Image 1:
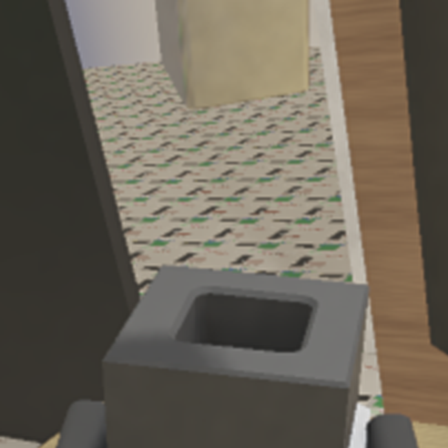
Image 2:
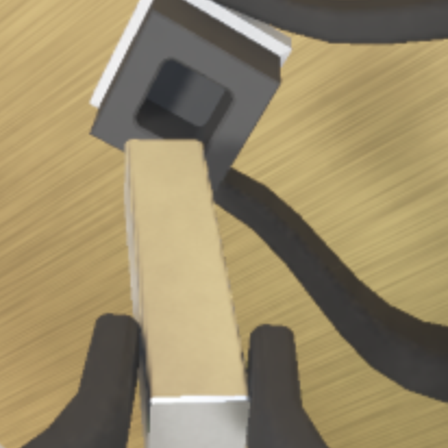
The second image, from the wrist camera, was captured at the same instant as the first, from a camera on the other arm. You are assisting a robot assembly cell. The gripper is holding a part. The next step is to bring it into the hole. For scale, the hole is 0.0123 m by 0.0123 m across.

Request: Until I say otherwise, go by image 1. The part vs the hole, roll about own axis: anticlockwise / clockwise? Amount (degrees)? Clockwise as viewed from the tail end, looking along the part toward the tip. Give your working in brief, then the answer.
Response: Across its tip, its midline runs from (172, 86) to (293, 66)
Matched to the hole, that would run from (172, 74) to (296, 78)
So it's rolled about 25° anticlockwise
Answer: 25° anticlockwise
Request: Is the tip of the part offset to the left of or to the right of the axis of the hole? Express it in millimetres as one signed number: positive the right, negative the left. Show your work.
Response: Tip at (233, 76), hole at (245, 317)
Gap along the axis ≈ 22.3 mm
Pushed straight in, it lands at (229, 312)
Its miss has a component of 16.8 px to the left
Scale that way ≈ 10.05 px/mm
Offset = 16.8 / 10.05 = 1.7 mm
Answer: -1.7
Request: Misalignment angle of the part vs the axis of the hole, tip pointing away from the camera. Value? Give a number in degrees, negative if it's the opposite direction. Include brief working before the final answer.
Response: If it were straight, the part would be seen about 77° from end-on
It's seen about 67° from end-on
Its tail end leans 77 - 67 = 10° nearer to the camera, so its tip points further from the camera
Answer: 10
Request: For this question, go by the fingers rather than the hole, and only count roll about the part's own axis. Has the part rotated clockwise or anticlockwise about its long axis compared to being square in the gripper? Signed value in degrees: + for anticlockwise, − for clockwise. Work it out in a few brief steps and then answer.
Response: Across its tip, its midline runs from (172, 86) to (293, 66)
Square in the fingers, that would run from (172, 86) to (293, 66)
So it's rolled about 0°
Answer: 0
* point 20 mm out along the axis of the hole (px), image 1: (252, 107)
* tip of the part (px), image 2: (163, 173)
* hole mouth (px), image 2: (183, 110)
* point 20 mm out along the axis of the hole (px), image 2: (175, 159)
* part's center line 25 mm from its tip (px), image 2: (176, 277)
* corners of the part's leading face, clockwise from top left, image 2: (124, 138), (203, 139), (198, 206), (124, 206)
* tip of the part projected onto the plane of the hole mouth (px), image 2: (173, 117)
